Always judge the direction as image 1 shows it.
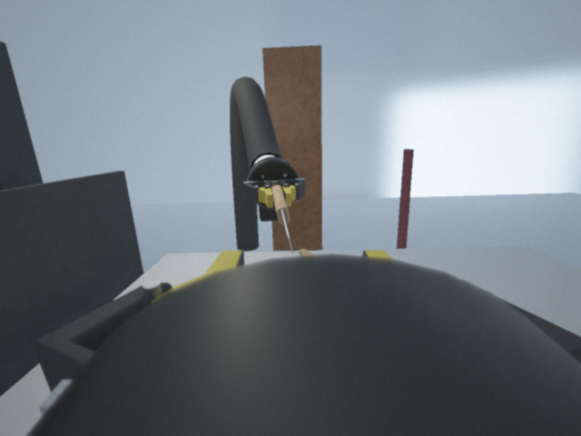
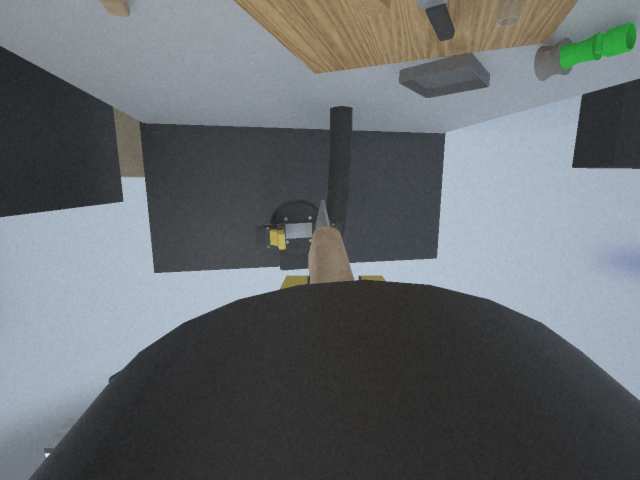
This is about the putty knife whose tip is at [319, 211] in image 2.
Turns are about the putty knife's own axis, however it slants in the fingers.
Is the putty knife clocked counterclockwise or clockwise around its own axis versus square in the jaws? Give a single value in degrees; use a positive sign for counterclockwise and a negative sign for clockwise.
+13
